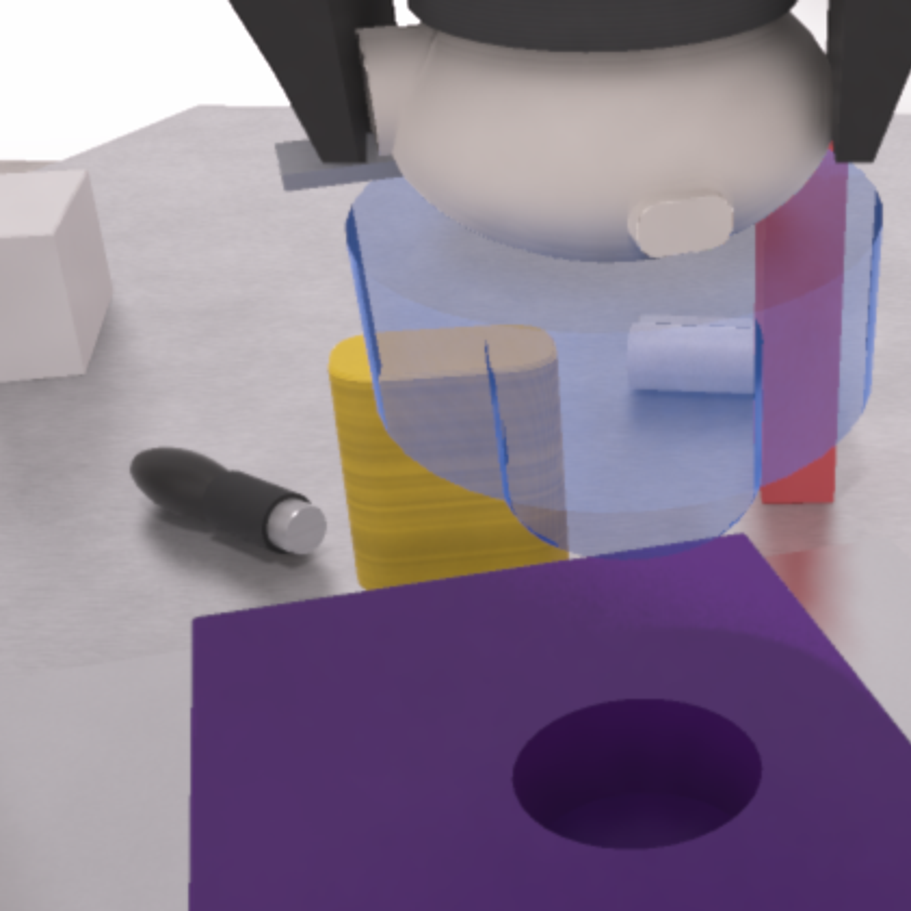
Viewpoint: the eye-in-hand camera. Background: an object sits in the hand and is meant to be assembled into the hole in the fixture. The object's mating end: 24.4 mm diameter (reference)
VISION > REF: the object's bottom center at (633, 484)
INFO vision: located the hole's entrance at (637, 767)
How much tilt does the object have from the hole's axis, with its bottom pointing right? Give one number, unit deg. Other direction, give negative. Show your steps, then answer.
Bottom at (633, 484)
30 mm back along its center line: (616, 184)
If it were straight, that would be at (622, 164)
The difference has a component of 7.0 px left
At about 12.01 px/mm, that's 7.0 / 12.01 = 0.6 mm
Its top leans asin(0.6 / 30) = 1° that way, so its bottom points right
Answer: +1
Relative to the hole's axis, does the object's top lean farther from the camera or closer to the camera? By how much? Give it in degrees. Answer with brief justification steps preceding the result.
If it were straight, the object would be seen about 65° from end-on
It's seen about 55° from end-on
Its top leans 65 - 55 = 10° closer to the camera, so its bottom points farther from the camera
Answer: 10 deg closer
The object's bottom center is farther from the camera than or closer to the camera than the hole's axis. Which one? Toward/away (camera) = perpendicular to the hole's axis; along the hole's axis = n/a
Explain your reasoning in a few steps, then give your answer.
Bottom at (633, 484), hole at (637, 767)
Gap along the axis ≈ 28.5 mm
Pushed straight in, it lands at (641, 731)
Its miss has a component of 35.7 px farther from the camera
Scale that way ≈ 5.74 px/mm
Offset = 35.7 / 5.74 = 6.2 mm
Answer: Farther
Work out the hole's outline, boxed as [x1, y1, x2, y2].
[512, 698, 762, 849]
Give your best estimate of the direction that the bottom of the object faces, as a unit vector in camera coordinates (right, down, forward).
[0.00, 0.80, 0.61]
